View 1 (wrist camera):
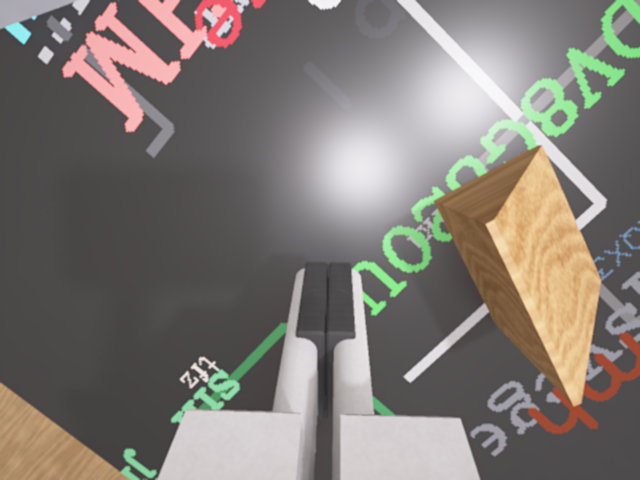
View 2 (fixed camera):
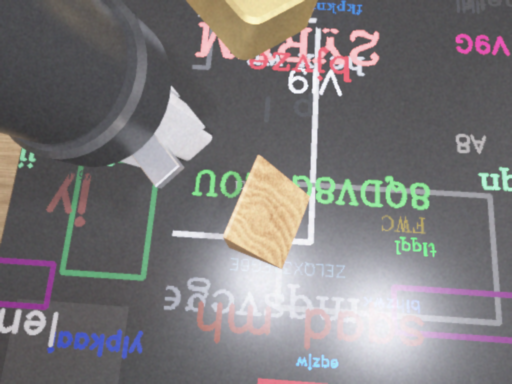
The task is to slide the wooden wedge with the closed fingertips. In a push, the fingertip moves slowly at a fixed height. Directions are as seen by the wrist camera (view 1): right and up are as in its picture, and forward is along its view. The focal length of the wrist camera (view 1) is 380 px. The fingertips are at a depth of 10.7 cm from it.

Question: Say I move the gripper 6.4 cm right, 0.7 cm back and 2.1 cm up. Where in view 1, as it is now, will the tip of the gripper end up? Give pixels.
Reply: [572, 226]

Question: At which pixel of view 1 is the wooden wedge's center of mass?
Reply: [523, 259]

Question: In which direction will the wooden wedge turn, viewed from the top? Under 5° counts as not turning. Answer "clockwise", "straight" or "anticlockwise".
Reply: clockwise

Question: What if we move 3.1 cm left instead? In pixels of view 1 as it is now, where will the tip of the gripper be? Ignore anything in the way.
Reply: [217, 301]

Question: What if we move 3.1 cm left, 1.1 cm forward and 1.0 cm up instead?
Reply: [227, 262]
